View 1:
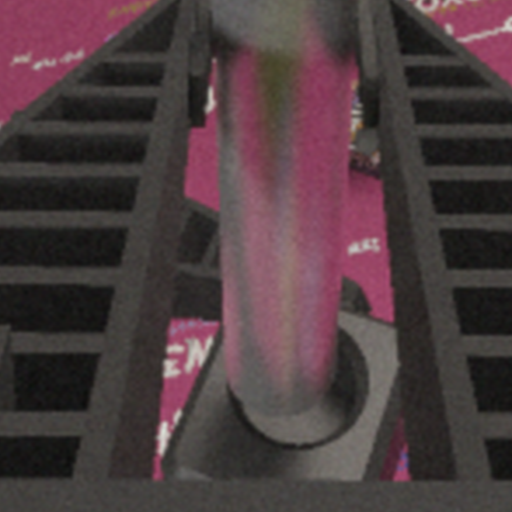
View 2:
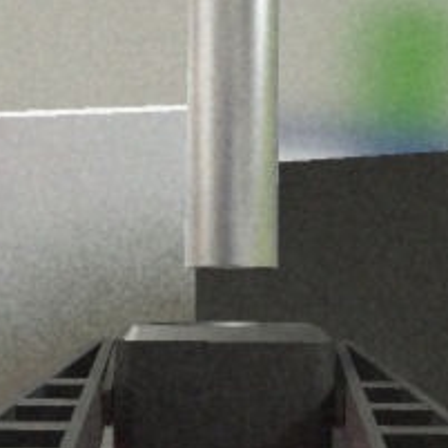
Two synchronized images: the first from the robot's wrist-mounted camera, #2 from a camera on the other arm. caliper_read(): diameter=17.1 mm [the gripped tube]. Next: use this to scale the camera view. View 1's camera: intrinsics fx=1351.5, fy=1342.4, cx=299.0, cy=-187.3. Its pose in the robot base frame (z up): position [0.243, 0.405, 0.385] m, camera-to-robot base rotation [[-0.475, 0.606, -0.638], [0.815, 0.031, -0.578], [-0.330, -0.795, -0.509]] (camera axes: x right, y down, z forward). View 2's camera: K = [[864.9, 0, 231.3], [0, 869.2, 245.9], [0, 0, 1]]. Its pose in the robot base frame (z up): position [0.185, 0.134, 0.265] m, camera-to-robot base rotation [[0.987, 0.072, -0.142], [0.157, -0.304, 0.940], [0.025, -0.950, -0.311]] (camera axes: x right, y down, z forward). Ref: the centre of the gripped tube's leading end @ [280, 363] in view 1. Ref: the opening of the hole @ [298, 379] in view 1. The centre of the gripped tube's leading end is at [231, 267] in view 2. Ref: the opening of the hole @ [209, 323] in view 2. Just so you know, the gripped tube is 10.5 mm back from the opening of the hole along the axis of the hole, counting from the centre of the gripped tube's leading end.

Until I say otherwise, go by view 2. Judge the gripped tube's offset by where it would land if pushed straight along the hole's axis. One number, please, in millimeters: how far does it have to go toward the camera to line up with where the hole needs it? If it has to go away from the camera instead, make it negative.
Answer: -2 mm

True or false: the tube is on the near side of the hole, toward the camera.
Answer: True

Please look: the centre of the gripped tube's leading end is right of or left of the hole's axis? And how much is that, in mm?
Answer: Right, 4 mm

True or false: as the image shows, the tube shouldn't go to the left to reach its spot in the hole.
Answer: False
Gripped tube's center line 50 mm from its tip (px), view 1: [282, 170]
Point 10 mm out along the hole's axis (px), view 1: [299, 347]
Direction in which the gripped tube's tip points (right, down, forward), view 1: [-0.02, 0.77, 0.64]
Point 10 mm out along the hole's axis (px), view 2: [210, 270]
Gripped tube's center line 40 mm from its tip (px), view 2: [233, 53]
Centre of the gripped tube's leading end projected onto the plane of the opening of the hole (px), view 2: [230, 324]
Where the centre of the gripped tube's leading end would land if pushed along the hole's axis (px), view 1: [280, 397]
